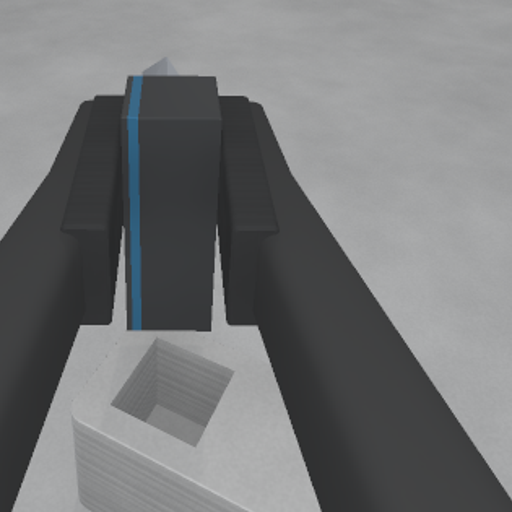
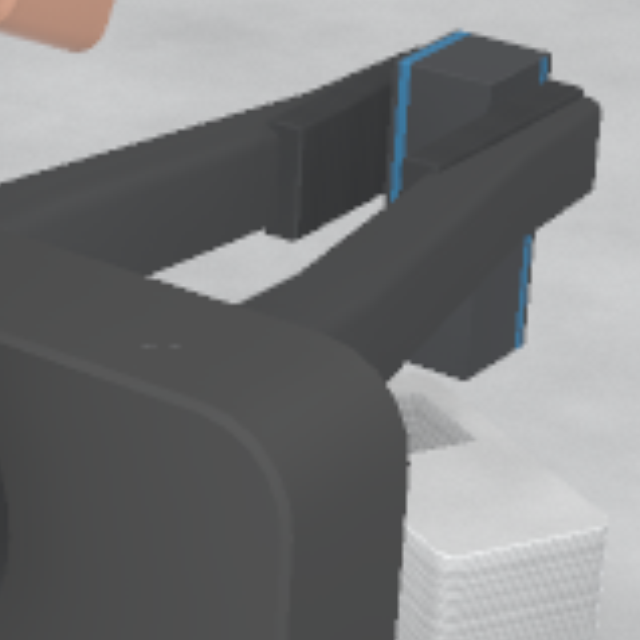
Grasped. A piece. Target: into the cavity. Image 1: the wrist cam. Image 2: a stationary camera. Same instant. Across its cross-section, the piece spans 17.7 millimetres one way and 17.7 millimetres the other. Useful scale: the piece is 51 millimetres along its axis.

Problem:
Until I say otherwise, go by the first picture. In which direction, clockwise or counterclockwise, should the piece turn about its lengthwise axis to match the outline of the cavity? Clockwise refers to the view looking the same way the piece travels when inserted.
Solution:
Clockwise

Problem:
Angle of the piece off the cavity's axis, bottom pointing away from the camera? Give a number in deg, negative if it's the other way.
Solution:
0

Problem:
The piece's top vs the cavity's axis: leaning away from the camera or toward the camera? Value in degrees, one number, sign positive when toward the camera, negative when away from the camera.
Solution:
0

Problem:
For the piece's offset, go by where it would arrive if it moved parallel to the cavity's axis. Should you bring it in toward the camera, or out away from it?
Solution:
In toward the camera

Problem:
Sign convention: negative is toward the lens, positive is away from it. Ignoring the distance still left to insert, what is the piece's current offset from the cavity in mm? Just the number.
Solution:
16.3
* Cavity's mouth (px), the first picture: (174, 387)
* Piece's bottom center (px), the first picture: (169, 300)
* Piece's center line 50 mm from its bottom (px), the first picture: (171, 102)
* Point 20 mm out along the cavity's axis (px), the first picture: (175, 315)
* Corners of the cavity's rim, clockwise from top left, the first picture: (156, 337), (235, 371), (195, 447), (110, 404)
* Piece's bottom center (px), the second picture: (448, 349)
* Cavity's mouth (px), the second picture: (396, 425)
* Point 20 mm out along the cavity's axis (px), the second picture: (405, 314)
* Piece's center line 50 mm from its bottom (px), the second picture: (472, 64)
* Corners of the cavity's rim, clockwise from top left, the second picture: (317, 411), (419, 392), (478, 440), (373, 460)
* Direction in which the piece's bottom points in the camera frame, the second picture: [0.05, 0.88, 0.48]
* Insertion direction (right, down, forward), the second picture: [0.05, 0.88, 0.48]
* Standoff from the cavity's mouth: 7.5 mm
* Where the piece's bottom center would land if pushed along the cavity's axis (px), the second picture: (445, 389)
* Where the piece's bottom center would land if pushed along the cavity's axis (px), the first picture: (169, 324)
